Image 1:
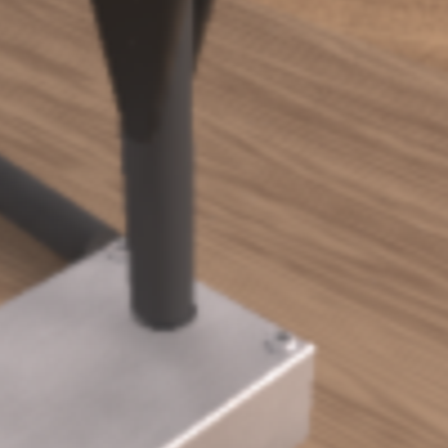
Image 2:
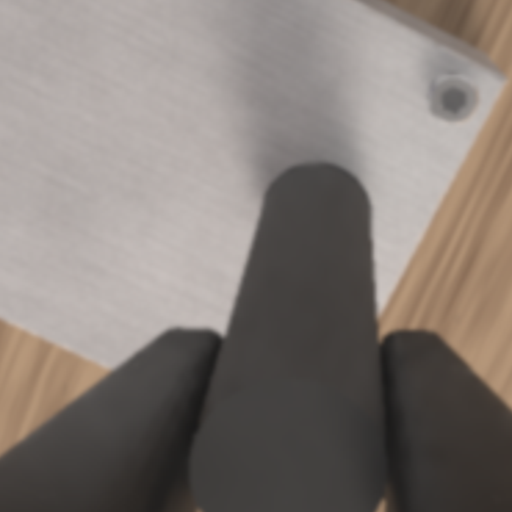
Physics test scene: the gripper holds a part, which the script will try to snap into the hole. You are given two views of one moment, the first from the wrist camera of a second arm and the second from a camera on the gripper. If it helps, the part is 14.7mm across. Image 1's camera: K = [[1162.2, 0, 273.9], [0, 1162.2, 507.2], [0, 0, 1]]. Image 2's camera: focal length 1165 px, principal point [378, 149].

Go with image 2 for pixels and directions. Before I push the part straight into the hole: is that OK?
Yes. It's lined up and straight, so push it straight in.
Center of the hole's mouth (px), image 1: [163, 311]
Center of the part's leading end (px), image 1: [162, 303]
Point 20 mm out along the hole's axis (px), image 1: [161, 234]
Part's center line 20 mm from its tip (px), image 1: [160, 226]
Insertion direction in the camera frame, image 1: [-0.04, 0.69, 0.72]
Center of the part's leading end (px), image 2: [316, 219]
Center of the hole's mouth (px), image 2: [316, 216]
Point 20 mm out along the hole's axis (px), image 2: [311, 260]
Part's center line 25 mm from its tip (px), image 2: [309, 278]
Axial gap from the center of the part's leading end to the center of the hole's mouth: 2 mm
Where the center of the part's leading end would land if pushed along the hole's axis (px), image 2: [316, 215]
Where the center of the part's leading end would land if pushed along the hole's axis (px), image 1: [163, 310]
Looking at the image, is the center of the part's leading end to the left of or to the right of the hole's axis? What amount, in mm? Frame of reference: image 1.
0 mm
